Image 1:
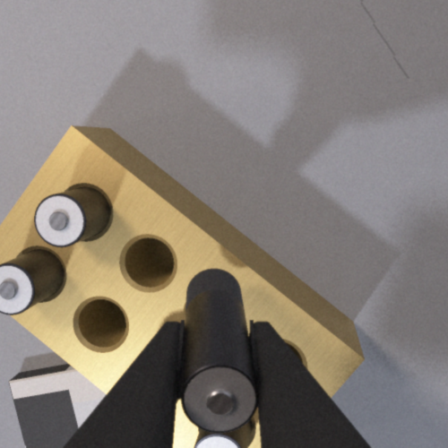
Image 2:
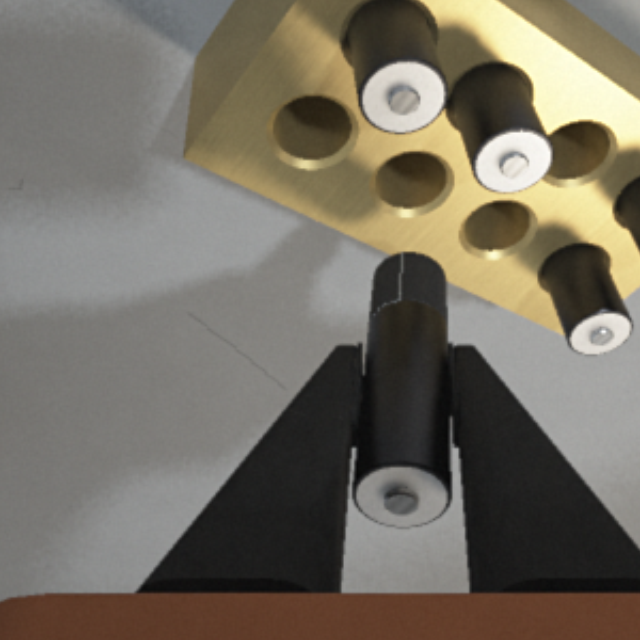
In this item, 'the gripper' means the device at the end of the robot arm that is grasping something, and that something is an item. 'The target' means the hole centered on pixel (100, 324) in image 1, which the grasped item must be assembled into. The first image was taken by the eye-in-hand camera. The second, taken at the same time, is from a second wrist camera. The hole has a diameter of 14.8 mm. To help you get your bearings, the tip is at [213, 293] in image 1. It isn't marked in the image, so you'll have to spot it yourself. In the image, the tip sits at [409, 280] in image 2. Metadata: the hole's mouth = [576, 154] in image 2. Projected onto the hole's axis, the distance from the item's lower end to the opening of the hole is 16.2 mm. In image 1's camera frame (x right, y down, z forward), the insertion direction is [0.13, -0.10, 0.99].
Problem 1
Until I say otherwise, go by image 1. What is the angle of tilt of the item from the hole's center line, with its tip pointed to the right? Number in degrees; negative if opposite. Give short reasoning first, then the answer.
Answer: Tip at [213, 293]
50 mm back along its center line: [219, 400]
If it were straight, that would be at [175, 361]
The difference has a component of 43.3 px to the right
At about 5.46 px/mm, that's 43.3 / 5.46 = 7.9 mm
Its back end leans asin(7.9 / 50) = 9° that way, so its tip points to the left
Answer: -9
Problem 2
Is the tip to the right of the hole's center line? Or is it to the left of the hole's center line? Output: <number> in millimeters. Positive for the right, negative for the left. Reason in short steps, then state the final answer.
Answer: Tip at [213, 293], hole at [100, 324]
Gap along the axis ≈ 16.2 mm
Pushed straight in, it lands at [221, 279]
Its miss has a component of 121.3 px to the right
Scale that way ≈ 3.36 px/mm
Offset = 121.3 / 3.36 = 36.1 mm
Answer: 36.1
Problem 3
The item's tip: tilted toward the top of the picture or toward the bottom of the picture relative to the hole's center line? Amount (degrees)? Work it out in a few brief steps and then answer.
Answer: Tip at [213, 293]
50 mm back along its center line: [219, 400]
If it were straight, that would be at [175, 361]
The difference has a component of 38.8 px toward the bottom of the picture
At about 5.33 px/mm, that's 38.8 / 5.33 = 7.3 mm
Its back end leans asin(7.3 / 50) = 8° that way, so its tip points toward the top of the picture
Answer: up, 8°
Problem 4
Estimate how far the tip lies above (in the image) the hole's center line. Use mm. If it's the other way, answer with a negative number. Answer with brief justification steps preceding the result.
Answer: Tip at [213, 293], hole at [100, 324]
Gap along the axis ≈ 16.2 mm
Pushed straight in, it lands at [221, 279]
Its miss has a component of 49.1 px toward the top of the picture
Scale that way ≈ 3.36 px/mm
Offset = 49.1 / 3.36 = 14.6 mm
Answer: 14.6
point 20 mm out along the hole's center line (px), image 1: [76, 346]
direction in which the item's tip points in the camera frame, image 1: [-0.03, -0.25, 0.97]
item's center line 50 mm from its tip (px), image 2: [401, 497]
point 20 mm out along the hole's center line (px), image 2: [608, 220]
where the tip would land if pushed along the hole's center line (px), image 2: [399, 224]
